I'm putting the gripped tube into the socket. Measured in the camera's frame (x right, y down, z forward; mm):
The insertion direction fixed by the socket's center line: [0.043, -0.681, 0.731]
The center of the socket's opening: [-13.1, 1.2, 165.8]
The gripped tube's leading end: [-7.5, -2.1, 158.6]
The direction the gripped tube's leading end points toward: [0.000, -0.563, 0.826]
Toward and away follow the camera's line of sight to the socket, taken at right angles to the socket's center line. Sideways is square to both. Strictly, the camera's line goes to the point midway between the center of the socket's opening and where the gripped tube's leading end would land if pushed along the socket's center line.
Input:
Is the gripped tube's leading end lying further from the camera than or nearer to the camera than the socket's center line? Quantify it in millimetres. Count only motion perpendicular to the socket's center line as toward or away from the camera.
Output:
Nearer, 8 mm
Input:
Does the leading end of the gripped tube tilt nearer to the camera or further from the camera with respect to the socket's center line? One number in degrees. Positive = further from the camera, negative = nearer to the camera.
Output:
9.0
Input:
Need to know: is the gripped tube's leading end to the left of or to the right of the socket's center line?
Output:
Right
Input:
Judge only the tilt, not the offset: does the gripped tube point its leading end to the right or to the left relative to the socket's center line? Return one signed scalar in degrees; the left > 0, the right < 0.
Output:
1.2
